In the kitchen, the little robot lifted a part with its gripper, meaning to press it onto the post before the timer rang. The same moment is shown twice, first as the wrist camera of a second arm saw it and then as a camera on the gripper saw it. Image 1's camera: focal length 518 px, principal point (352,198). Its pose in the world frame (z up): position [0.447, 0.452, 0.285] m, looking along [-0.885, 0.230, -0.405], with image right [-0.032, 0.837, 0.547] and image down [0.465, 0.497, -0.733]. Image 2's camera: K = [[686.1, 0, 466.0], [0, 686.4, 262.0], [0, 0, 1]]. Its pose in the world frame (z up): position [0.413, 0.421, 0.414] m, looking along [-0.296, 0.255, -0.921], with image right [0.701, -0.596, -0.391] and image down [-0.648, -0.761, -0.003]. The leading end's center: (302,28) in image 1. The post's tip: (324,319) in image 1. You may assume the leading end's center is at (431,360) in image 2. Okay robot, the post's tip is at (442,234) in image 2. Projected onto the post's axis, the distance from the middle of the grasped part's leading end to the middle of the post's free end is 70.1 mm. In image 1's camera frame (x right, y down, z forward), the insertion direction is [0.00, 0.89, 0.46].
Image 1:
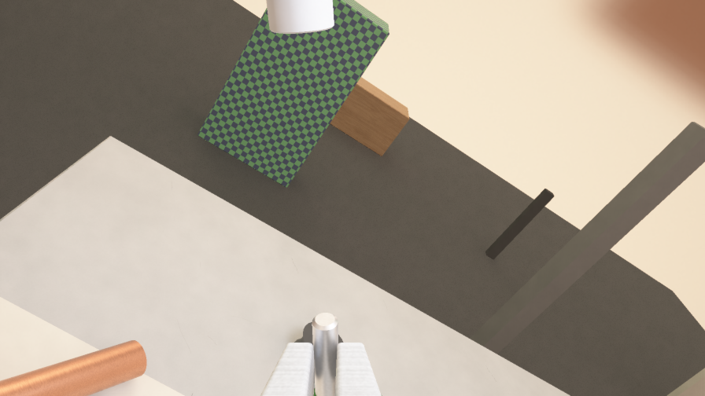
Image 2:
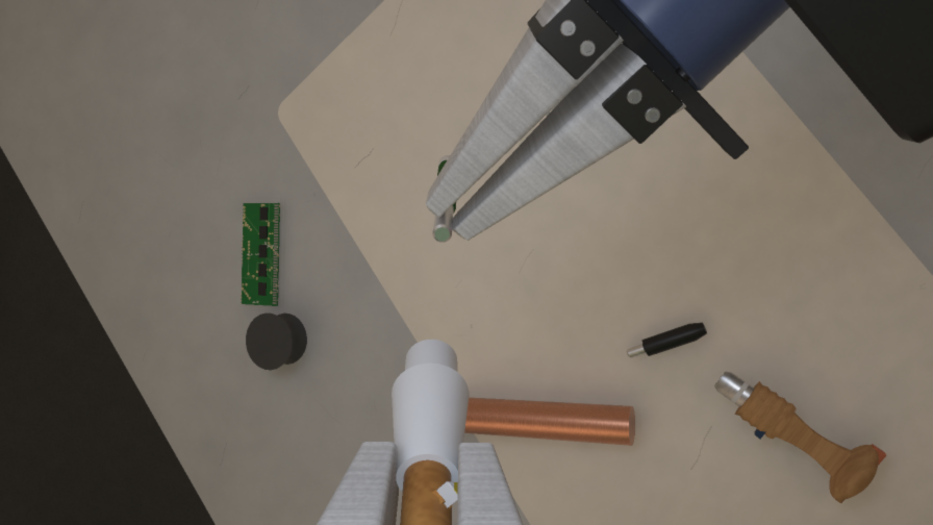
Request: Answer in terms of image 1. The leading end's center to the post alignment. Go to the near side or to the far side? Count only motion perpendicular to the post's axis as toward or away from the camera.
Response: near side
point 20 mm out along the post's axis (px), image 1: (322,252)
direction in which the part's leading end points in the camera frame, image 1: [0.05, 0.89, 0.45]
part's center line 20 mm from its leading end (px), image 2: (429,413)
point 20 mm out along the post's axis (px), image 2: (440,258)
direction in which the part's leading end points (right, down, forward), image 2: [-0.03, -0.46, 0.89]
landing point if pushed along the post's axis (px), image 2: (441,246)
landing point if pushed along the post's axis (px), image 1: (314,309)
